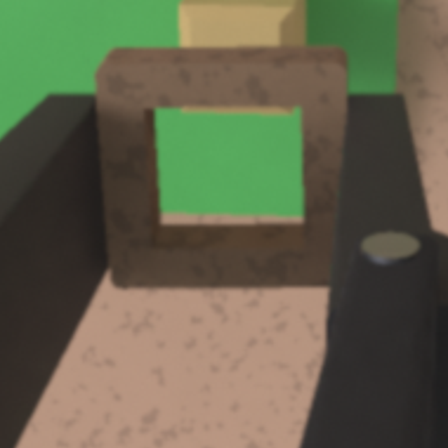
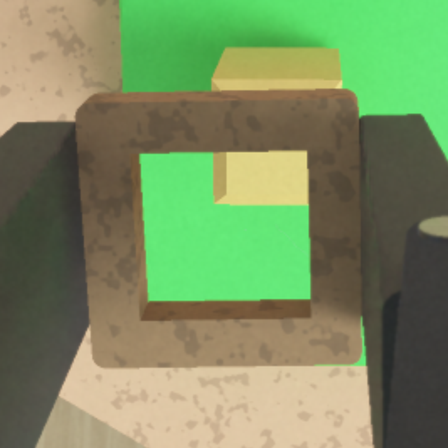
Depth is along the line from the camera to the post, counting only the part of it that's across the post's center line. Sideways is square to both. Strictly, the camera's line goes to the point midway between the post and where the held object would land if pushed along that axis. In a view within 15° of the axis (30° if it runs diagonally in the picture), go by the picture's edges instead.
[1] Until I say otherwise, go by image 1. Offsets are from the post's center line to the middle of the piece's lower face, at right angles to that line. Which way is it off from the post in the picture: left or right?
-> Right

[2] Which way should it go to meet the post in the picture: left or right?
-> Left

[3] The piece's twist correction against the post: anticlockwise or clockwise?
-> The twist correction is clockwise.

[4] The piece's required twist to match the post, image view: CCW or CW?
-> CW
